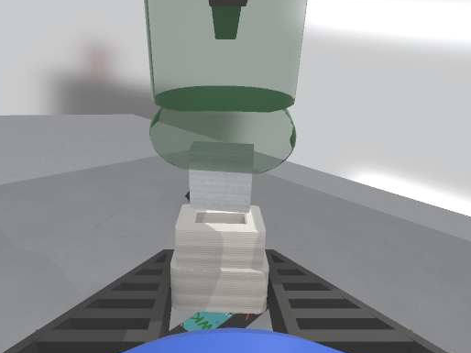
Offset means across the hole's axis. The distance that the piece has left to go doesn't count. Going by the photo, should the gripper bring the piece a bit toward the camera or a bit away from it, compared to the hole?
A bit away from the camera, 19 mm.
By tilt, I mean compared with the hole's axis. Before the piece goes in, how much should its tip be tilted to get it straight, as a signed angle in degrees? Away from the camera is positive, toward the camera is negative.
-9°
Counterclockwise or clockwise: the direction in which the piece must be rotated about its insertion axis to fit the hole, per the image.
counterclockwise
